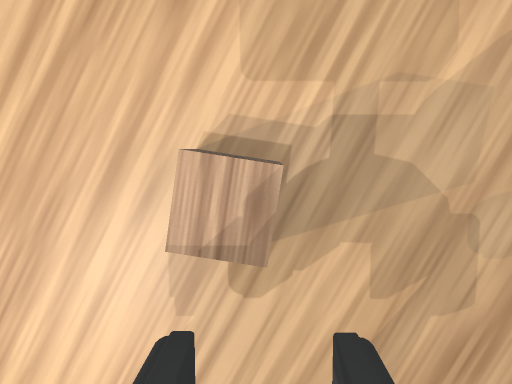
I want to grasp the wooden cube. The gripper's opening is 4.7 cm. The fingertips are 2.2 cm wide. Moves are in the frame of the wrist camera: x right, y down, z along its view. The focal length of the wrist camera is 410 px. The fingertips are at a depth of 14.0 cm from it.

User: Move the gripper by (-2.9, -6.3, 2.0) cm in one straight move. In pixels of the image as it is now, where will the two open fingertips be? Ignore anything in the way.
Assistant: (129, 183) and (249, 183)

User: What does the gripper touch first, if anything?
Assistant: The wooden cube

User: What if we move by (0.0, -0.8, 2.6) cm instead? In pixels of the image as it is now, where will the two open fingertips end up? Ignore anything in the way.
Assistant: (204, 317) and (320, 318)
